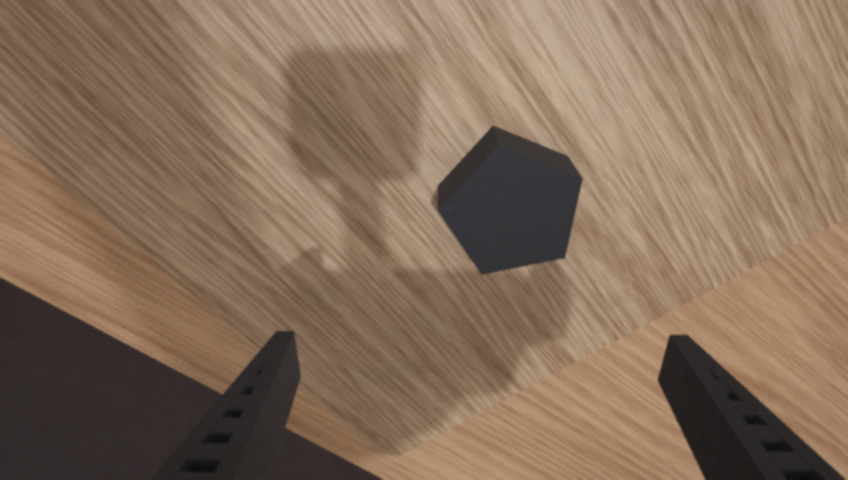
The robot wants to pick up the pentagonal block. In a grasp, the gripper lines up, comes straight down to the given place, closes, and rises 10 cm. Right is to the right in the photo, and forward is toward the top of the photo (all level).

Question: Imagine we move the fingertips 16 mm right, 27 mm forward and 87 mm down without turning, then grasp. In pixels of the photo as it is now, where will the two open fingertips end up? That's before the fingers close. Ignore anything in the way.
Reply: (391, 131) and (633, 131)

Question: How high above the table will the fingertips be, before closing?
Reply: 12 mm

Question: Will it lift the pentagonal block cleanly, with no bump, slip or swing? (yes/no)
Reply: no

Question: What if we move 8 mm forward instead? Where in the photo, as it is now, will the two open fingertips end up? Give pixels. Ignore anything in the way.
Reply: (293, 326) and (671, 329)

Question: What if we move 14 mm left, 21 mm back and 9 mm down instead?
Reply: (263, 390) and (581, 393)
